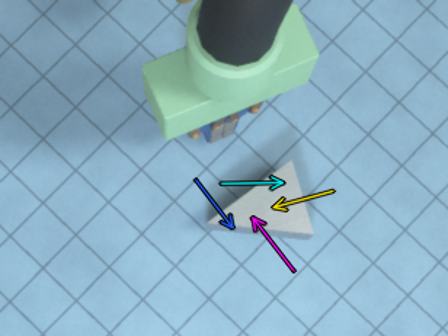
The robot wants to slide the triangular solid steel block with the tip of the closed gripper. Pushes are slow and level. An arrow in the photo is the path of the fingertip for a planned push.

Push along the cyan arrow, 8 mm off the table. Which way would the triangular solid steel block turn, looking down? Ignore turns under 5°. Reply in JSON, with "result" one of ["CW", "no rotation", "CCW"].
{"result": "CW"}
